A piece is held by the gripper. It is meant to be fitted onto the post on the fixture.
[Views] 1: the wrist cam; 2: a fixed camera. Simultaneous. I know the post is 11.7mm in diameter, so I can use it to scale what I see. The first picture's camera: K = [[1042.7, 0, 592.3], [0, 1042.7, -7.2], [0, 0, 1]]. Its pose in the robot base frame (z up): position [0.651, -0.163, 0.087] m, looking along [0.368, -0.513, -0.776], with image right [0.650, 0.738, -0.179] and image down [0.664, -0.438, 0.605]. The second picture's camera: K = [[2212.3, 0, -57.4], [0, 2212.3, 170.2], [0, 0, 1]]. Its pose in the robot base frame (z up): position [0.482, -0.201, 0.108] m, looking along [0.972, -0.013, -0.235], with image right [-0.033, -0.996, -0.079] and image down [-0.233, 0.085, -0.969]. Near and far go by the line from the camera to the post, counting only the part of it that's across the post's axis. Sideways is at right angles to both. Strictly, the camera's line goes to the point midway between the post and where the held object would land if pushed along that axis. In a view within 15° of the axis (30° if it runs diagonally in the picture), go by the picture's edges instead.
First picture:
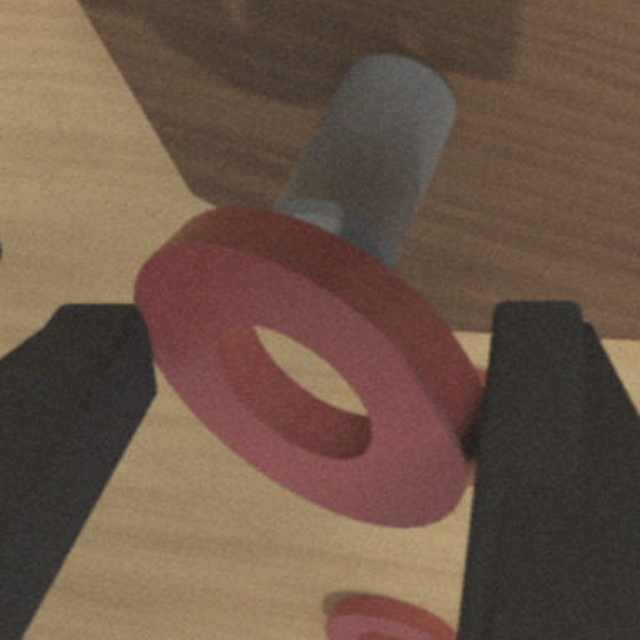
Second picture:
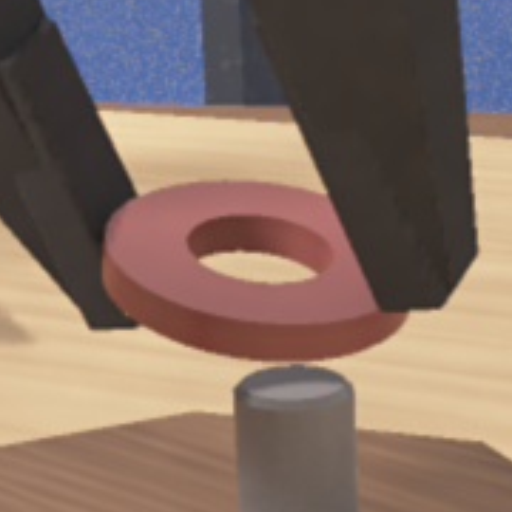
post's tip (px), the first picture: x=327, y=252
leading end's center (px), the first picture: x=325, y=351
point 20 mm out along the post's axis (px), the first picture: x=221, y=476
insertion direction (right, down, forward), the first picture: [0.18, -0.61, 0.78]
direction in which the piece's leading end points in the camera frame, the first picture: [0.40, -0.50, 0.77]
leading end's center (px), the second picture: x=255, y=286
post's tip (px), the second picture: x=292, y=381
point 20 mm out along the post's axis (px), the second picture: x=284, y=181
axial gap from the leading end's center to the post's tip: 9 mm
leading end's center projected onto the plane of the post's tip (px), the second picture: x=259, y=376
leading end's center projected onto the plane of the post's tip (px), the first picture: x=366, y=257
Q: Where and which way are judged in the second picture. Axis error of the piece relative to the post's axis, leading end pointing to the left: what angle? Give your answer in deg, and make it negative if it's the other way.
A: 8
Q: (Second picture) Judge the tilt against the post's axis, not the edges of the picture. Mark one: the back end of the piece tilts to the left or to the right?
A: right
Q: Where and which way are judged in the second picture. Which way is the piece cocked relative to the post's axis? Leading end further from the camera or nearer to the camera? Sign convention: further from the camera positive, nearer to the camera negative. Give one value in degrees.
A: 11
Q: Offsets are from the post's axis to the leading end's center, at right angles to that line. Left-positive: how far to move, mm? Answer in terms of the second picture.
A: -3 mm
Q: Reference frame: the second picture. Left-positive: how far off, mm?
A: 3 mm
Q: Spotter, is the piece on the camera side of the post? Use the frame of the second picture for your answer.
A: No
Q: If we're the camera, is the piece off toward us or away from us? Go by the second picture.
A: away from us
